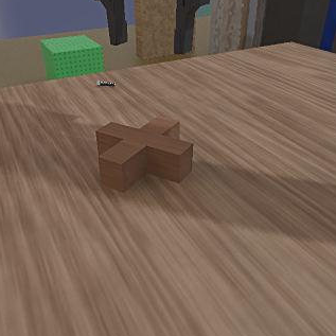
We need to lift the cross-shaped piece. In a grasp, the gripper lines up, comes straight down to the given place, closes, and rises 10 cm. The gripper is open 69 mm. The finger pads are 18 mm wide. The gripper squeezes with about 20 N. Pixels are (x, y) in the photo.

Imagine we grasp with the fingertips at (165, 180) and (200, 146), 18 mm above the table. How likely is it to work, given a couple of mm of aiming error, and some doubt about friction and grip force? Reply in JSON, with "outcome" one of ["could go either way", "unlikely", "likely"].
{"outcome": "likely"}
